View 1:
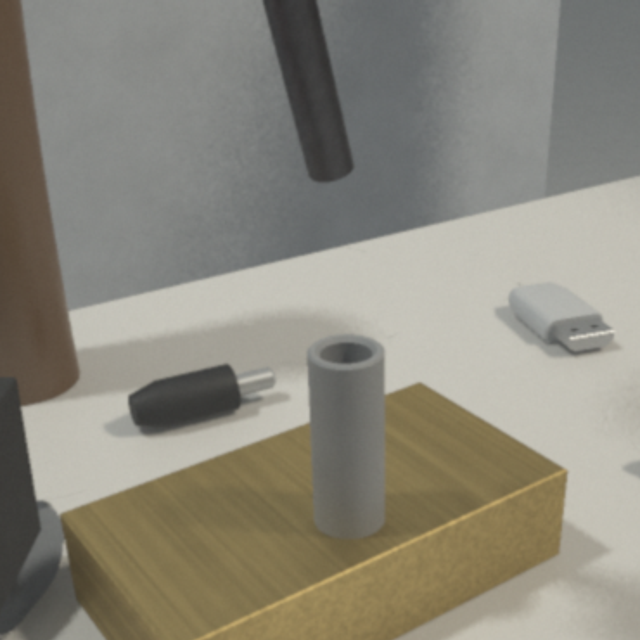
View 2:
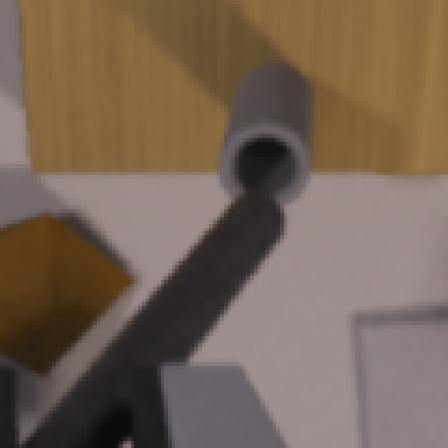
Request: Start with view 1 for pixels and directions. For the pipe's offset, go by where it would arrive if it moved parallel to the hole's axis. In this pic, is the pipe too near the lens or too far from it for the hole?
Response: Too far

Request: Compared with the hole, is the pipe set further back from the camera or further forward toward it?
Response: Further back

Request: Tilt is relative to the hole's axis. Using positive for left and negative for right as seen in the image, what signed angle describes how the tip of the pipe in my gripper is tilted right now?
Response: -11°

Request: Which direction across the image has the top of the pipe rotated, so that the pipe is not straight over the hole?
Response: Left

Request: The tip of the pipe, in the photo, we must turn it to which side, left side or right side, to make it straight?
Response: left

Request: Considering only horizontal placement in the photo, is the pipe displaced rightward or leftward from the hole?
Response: It's displaced leftward.

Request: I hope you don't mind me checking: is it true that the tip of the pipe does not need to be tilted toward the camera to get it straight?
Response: No
